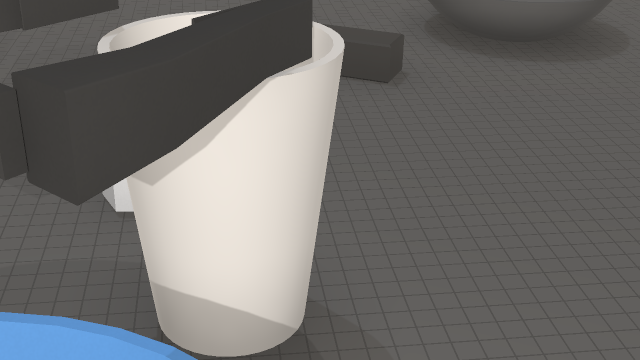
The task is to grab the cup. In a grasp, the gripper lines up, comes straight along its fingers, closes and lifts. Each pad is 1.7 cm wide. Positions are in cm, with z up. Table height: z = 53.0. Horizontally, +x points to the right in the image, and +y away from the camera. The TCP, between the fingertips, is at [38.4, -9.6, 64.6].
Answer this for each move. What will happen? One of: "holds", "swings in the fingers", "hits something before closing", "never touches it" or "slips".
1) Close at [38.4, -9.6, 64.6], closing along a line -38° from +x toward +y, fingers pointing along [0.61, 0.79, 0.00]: never touches it
